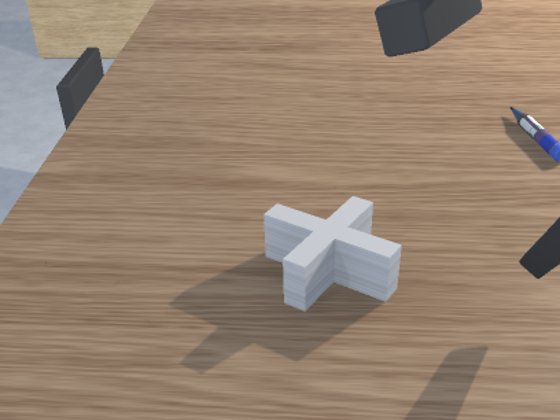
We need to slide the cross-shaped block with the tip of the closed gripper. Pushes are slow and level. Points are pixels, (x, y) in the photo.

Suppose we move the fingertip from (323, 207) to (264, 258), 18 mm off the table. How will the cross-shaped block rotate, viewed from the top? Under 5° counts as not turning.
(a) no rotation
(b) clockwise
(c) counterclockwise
c
